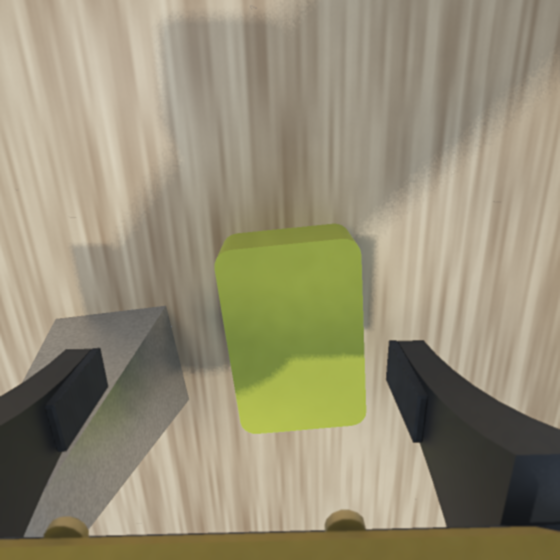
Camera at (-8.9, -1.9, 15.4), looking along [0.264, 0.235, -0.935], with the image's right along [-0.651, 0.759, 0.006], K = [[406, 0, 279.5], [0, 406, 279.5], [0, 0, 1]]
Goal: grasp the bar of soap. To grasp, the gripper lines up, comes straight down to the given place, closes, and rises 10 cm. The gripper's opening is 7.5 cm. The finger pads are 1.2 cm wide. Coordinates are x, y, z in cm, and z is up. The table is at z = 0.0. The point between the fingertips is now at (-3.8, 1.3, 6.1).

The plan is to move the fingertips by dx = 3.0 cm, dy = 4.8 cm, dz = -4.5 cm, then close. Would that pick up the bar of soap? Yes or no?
Yes
